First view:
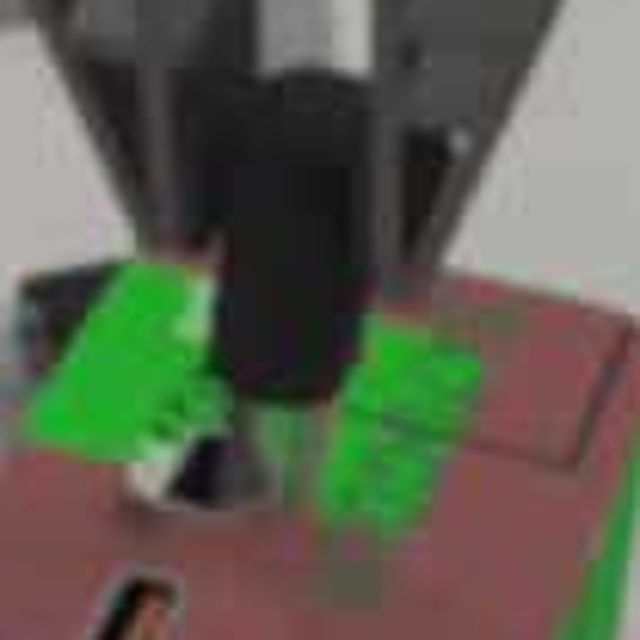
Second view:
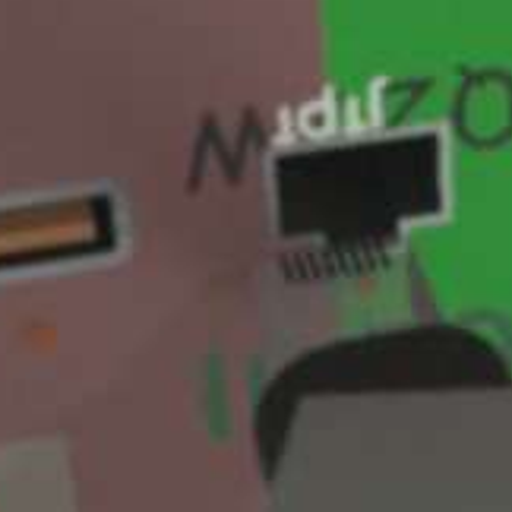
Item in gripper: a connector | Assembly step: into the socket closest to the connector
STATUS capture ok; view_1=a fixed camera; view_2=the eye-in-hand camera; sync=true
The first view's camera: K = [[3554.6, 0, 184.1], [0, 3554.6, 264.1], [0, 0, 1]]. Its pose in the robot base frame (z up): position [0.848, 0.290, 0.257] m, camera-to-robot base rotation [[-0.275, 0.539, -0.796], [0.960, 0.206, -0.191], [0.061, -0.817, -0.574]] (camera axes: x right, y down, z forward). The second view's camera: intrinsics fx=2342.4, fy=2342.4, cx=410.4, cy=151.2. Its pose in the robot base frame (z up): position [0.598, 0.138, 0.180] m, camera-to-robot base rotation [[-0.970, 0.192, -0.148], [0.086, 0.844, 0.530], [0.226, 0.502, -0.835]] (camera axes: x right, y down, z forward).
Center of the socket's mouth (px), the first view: (214, 472)
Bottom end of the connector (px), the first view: (265, 483)
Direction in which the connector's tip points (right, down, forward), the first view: [-0.10, 0.83, 0.56]
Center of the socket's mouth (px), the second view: (359, 184)
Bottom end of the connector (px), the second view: (329, 282)
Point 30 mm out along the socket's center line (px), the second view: (460, 433)
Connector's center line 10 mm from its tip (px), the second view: (363, 364)
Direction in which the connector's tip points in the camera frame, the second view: [-0.26, -0.52, 0.81]
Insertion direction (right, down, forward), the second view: [-0.23, -0.50, 0.84]
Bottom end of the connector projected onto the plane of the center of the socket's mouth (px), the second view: (322, 261)
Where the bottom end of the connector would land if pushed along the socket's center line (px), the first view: (263, 505)
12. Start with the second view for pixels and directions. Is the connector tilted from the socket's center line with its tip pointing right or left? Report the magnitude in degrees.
Left, 1°
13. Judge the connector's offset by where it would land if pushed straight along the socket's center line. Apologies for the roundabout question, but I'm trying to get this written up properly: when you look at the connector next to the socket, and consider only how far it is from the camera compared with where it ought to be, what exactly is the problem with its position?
It's too far from the camera
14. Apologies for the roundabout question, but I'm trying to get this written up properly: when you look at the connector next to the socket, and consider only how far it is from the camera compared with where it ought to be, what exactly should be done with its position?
Move it closer to the camera
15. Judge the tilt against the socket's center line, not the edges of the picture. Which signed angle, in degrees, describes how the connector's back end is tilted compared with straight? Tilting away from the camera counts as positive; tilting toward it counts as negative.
+2°
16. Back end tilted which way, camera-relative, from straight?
Away from the camera.
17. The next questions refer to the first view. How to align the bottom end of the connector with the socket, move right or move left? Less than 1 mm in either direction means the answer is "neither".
Left
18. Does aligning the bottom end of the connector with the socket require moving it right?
No
